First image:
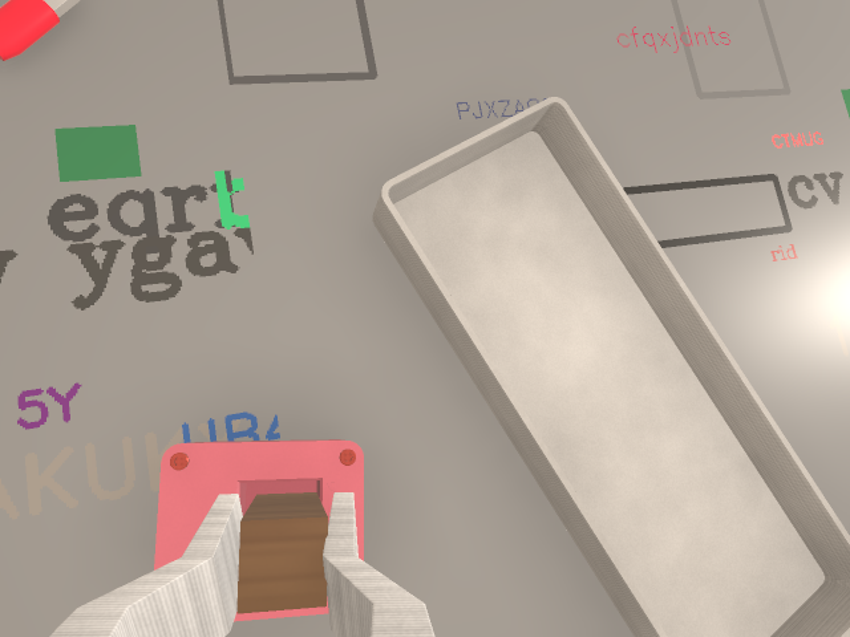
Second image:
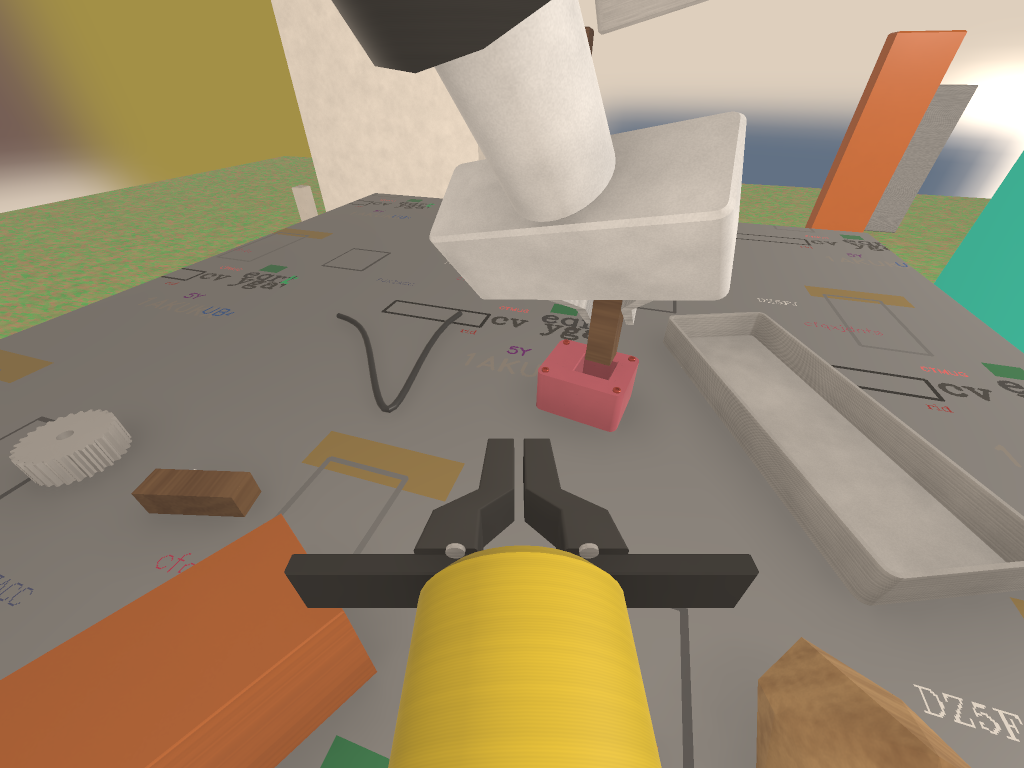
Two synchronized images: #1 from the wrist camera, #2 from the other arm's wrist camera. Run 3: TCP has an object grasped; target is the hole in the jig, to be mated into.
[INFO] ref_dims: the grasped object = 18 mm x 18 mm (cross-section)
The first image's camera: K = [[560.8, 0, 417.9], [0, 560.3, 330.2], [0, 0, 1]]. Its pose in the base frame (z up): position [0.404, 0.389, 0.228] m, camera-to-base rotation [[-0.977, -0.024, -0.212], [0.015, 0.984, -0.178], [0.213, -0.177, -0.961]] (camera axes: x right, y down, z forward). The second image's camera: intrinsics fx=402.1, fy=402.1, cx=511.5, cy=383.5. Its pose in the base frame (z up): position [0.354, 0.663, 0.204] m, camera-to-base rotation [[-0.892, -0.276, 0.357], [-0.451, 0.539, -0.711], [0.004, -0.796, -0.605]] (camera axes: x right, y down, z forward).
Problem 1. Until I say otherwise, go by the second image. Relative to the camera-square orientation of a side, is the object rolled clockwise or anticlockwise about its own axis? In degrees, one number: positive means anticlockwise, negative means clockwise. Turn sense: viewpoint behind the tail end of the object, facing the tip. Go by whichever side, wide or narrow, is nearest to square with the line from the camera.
-12
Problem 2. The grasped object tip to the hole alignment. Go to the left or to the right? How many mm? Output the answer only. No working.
Left, 2.3 mm
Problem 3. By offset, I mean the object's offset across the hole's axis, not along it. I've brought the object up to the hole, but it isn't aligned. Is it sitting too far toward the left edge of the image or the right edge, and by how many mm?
The right edge, 2.3 mm
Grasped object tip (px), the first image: (286, 523)
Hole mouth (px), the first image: (279, 522)
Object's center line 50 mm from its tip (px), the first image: (284, 557)
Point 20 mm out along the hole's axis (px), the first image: (277, 533)
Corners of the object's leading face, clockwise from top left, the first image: (256, 494), (316, 492), (315, 553), (254, 556)
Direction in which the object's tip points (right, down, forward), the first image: [-0.22, 0.18, 0.96]
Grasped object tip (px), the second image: (600, 356)
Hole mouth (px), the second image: (596, 365)
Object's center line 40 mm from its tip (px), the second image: (609, 305)
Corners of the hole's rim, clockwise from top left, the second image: (585, 353), (617, 361), (608, 379), (574, 369)
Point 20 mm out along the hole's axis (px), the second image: (599, 342)
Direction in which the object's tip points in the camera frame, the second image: [-0.01, 0.80, 0.60]
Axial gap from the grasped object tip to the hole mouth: 8.2 mm
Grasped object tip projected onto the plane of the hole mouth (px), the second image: (599, 365)
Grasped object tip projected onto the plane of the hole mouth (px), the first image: (286, 519)
